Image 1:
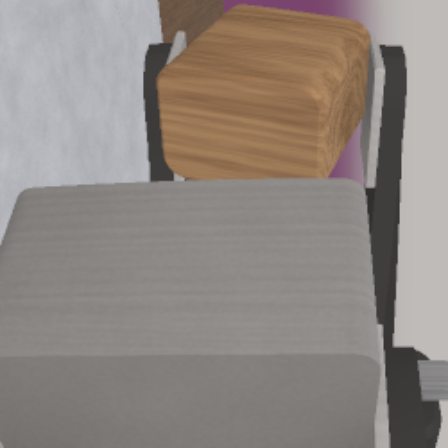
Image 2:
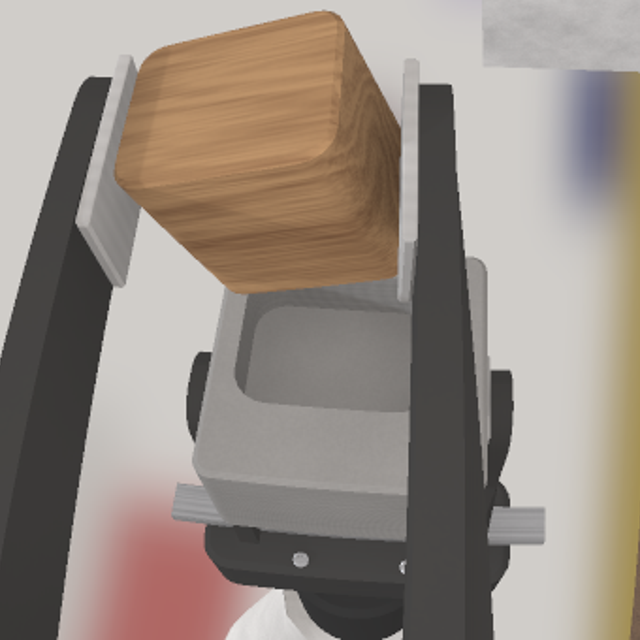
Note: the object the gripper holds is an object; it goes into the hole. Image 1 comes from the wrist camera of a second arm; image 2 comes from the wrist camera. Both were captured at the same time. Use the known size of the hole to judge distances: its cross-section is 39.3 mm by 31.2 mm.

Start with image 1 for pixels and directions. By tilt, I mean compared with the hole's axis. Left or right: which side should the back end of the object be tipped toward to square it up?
Left
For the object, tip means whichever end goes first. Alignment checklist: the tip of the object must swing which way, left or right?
right
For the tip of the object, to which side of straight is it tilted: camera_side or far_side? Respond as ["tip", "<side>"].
["tip", "camera_side"]
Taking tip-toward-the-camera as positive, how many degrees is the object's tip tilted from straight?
4 degrees
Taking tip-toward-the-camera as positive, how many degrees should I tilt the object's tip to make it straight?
-4 degrees
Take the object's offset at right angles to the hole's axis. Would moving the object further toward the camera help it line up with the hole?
No
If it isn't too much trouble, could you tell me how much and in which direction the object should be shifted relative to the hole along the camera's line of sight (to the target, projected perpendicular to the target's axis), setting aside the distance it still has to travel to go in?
5 mm away from the camera
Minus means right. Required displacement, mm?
2 mm
